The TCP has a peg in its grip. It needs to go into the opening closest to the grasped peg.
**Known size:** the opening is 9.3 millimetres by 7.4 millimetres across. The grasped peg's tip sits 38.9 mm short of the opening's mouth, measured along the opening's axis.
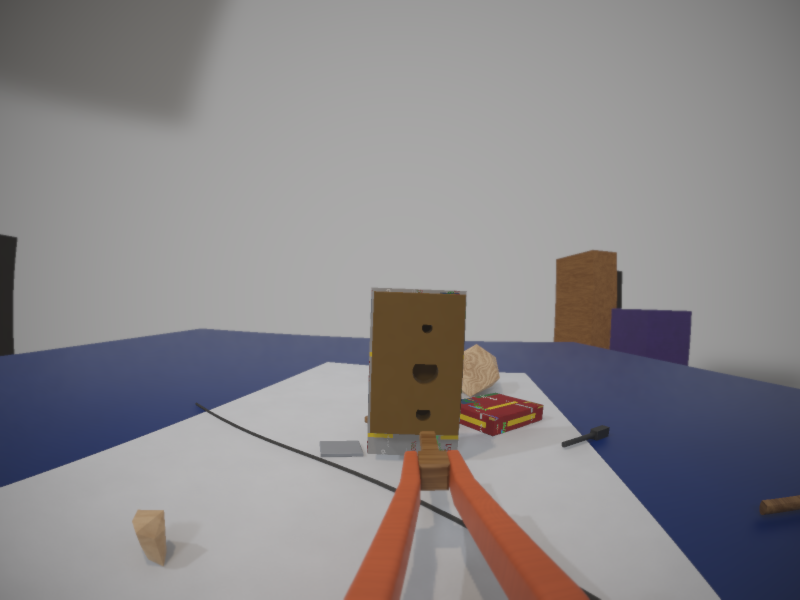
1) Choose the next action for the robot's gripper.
Turn the peg 2 deg clockwise, as seen from its tail end. Then slide it straight in.
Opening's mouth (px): (423, 414)
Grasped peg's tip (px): (427, 435)
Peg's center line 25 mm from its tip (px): (430, 453)
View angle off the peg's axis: 19 deg
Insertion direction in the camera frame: [0.01, 0.01, 1.00]
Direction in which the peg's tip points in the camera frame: [0.02, 0.04, 1.00]
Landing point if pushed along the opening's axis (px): (423, 413)
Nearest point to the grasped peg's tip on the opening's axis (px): (427, 436)
